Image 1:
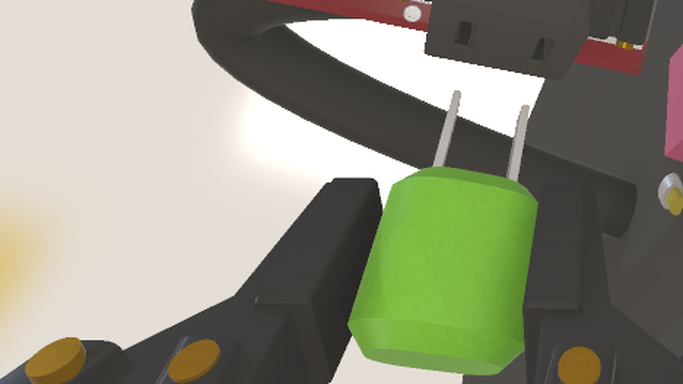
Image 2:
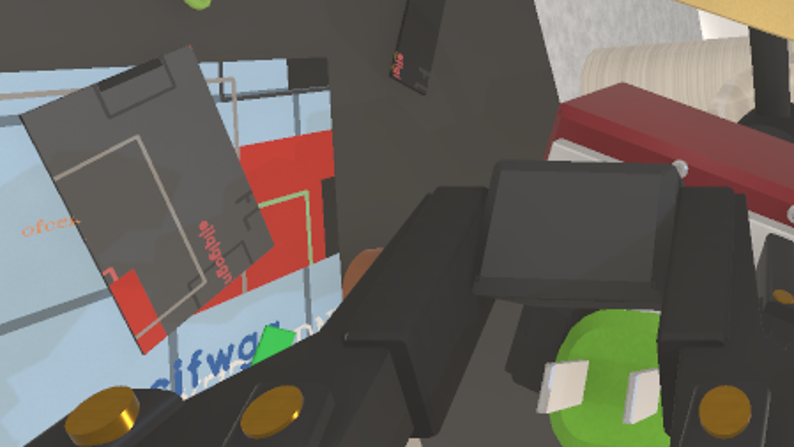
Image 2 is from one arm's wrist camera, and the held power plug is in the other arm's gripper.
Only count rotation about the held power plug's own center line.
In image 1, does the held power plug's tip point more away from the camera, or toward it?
away
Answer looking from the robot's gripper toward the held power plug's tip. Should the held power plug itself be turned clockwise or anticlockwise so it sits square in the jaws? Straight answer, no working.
anticlockwise
